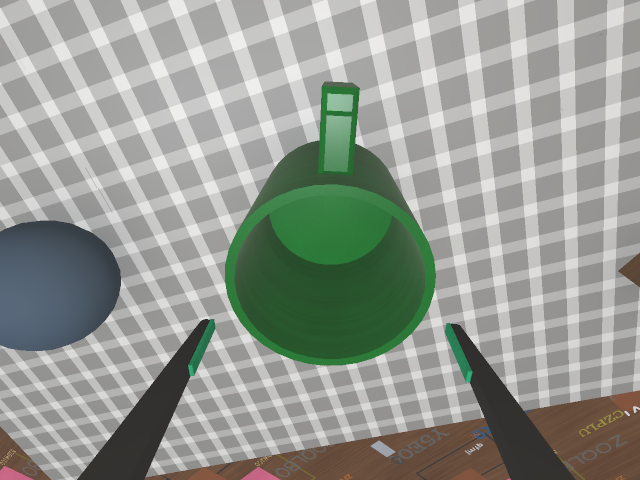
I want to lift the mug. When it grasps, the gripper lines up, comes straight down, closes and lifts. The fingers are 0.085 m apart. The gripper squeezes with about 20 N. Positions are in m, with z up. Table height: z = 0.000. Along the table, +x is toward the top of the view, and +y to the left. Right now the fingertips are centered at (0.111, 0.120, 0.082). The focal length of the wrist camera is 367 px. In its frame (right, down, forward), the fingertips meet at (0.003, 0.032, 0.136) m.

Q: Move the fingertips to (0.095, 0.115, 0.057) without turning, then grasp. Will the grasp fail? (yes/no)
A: yes

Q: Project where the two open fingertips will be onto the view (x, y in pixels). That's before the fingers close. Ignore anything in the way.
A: (247, 317) and (436, 321)

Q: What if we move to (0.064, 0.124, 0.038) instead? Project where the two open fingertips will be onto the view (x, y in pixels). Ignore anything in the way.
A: (242, 342) and (401, 346)
